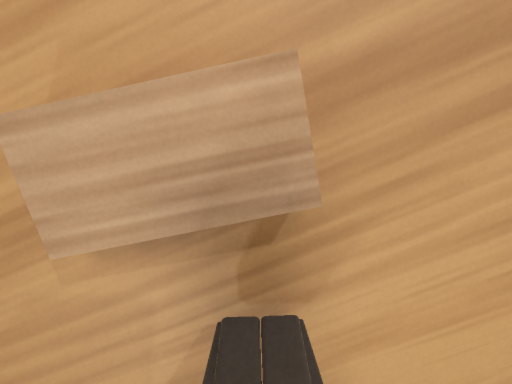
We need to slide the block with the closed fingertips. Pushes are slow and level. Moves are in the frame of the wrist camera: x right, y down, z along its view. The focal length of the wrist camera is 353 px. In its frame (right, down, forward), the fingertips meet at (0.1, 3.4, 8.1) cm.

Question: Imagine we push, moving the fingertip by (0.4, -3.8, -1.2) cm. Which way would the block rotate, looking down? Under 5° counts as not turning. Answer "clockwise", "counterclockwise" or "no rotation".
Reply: counterclockwise

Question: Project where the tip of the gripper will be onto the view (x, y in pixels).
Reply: (284, 167)

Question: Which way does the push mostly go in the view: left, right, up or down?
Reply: up
